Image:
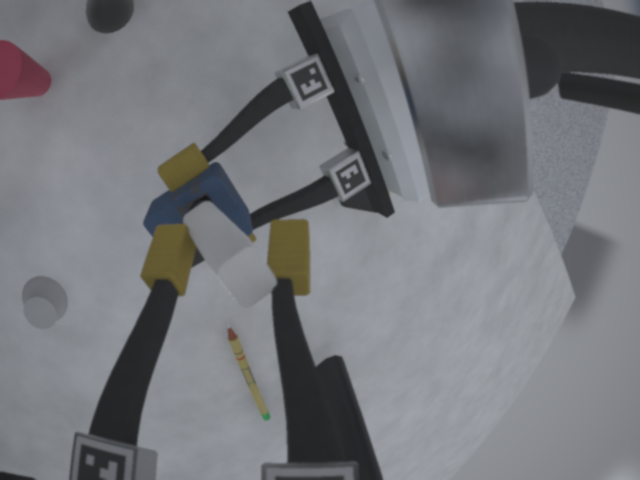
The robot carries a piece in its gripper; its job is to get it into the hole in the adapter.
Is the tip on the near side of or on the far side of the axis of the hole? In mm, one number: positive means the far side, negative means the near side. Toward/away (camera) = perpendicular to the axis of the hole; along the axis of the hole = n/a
+1.5
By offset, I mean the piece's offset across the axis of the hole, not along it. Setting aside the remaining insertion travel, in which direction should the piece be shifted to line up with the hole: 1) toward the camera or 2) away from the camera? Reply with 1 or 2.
1
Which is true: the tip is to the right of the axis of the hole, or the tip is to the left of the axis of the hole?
Left
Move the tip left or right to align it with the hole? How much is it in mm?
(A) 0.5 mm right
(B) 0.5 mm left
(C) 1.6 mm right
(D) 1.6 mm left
C
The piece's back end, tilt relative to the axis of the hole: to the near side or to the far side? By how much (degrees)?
Near side, 11°
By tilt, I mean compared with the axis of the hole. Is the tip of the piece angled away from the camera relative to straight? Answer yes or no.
yes
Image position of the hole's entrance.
(203, 210)
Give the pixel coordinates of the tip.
(198, 215)
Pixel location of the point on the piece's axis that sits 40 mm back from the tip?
(234, 261)
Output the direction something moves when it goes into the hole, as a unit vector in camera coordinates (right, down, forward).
[-0.27, -0.49, 0.83]
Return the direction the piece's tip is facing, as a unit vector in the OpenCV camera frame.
[-0.53, -0.34, 0.78]
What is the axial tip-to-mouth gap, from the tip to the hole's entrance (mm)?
1.2 mm
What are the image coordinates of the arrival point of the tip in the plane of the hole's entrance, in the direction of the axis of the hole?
(198, 213)
